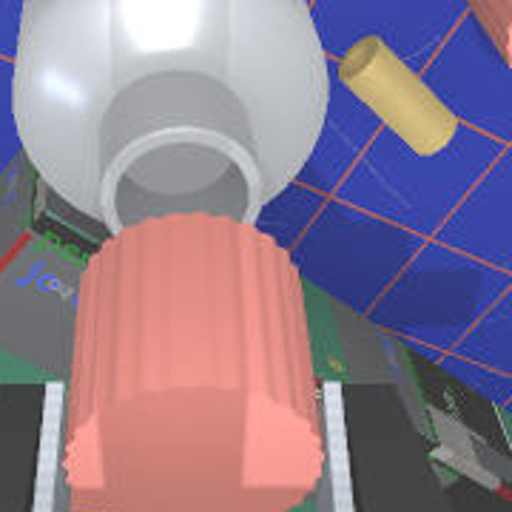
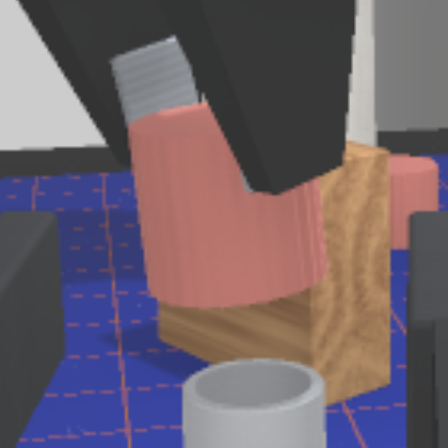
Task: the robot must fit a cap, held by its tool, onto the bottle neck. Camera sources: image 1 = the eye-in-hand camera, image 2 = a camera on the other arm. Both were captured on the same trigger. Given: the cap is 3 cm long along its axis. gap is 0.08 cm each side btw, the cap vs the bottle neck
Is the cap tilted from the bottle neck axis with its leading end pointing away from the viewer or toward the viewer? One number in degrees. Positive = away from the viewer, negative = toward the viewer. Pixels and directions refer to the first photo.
-3.4
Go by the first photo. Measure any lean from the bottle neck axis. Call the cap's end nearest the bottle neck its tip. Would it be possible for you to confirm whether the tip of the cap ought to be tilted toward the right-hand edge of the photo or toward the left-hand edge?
It ought to be tilted toward the left-hand edge.
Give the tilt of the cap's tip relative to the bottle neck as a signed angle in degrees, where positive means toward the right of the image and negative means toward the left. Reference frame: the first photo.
+3.3°
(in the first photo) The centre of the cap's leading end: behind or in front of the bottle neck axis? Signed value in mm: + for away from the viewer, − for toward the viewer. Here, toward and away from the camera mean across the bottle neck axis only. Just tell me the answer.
2.5
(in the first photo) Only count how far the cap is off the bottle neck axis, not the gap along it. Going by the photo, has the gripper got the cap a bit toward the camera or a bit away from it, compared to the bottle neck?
A bit away from the camera, 2.5 mm.
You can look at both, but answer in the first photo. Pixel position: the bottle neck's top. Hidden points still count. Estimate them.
(182, 200)
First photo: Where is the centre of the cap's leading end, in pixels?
(190, 298)
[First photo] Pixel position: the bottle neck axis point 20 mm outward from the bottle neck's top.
(190, 281)
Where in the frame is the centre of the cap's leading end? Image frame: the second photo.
(238, 278)
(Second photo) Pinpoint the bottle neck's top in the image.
(253, 383)
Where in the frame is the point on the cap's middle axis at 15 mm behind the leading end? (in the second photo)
(229, 198)
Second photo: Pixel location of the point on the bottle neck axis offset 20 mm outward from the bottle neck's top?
(250, 279)
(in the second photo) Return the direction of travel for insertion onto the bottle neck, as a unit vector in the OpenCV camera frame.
[0.00, 0.98, 0.20]
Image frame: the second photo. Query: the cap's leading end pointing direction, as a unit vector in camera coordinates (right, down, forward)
[0.08, 0.97, 0.21]
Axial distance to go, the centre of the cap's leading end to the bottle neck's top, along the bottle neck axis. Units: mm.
20.7 mm
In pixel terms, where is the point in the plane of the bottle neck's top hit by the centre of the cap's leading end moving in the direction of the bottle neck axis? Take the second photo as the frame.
(241, 386)
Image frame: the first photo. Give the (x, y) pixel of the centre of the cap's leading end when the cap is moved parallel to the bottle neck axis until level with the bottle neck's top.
(181, 213)
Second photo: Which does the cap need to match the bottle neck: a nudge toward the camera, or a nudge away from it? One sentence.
It needs a nudge away from the camera.
